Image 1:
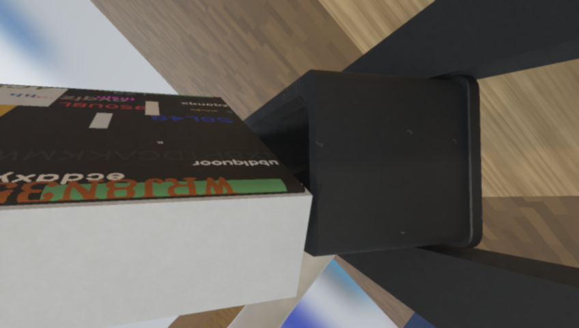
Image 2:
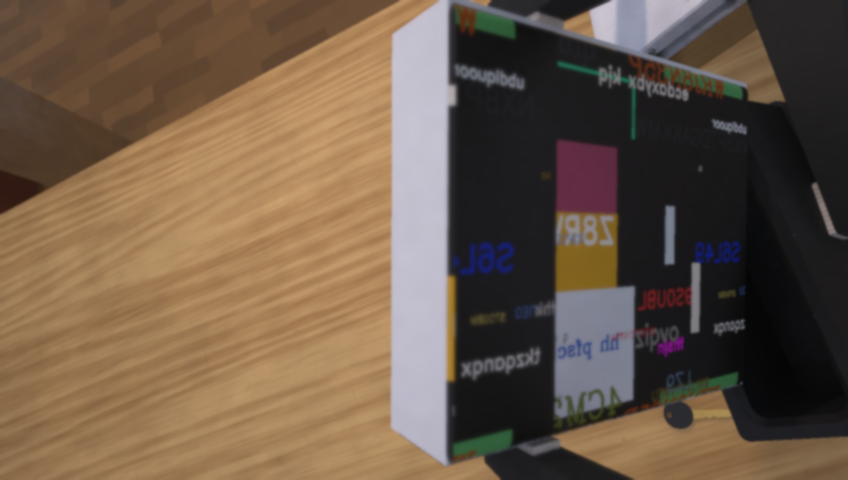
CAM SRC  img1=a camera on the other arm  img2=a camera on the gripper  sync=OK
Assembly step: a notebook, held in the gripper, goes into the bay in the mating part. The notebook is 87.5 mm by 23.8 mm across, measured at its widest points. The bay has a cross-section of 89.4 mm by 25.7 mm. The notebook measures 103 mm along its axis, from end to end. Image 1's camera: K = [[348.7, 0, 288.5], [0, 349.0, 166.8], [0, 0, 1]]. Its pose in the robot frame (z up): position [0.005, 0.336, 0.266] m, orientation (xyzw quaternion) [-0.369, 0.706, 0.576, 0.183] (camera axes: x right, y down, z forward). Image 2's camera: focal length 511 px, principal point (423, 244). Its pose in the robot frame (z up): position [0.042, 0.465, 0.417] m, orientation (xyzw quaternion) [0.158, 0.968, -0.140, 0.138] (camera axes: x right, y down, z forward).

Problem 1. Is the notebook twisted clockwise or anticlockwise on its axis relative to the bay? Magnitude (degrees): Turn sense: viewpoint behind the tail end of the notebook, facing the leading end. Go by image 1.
Clockwise, 22 degrees
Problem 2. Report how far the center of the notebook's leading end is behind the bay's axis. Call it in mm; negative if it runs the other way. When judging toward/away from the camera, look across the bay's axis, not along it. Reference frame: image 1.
-11
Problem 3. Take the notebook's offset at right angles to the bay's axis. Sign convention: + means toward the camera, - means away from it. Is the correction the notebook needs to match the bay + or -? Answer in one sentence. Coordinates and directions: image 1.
The correction is -.
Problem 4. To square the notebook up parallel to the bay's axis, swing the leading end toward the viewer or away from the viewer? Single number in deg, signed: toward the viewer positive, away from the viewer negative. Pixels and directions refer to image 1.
3
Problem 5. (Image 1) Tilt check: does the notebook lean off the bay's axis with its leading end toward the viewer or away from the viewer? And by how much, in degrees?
Away, 3 degrees
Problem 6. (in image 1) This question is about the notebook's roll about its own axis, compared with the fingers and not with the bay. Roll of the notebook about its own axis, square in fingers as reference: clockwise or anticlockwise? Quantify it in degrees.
0 degrees
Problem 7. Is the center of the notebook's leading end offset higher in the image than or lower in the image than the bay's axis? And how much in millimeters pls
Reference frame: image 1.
Higher, 1 mm
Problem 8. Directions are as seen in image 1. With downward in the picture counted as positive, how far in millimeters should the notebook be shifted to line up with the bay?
+1 mm
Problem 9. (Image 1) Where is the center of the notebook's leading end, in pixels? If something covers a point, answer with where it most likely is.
(246, 164)
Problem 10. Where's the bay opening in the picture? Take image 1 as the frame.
(257, 166)
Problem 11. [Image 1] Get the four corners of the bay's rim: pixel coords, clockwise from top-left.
(234, 139), (304, 101), (307, 225), (235, 196)
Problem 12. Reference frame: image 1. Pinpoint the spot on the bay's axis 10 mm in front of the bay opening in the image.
(226, 167)
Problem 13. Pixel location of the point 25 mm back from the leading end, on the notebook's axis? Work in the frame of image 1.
(155, 165)
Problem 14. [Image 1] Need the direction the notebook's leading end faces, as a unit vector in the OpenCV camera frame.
[0.93, -0.01, 0.37]
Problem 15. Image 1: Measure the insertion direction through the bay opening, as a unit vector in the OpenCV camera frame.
[0.95, -0.01, 0.31]
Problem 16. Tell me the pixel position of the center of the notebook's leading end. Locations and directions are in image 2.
(706, 236)
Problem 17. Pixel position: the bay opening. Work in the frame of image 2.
(733, 268)
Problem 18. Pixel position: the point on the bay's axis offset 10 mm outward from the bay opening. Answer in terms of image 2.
(715, 271)
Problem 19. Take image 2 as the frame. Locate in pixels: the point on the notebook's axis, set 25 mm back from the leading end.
(656, 236)
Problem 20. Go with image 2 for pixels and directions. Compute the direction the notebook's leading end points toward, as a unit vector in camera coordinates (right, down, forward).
[0.86, -0.01, 0.52]
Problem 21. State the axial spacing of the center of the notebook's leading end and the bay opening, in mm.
6 mm
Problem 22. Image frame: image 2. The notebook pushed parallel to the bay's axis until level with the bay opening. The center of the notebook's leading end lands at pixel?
(716, 235)
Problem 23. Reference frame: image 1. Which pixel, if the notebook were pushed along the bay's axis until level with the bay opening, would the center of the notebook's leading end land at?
(265, 164)
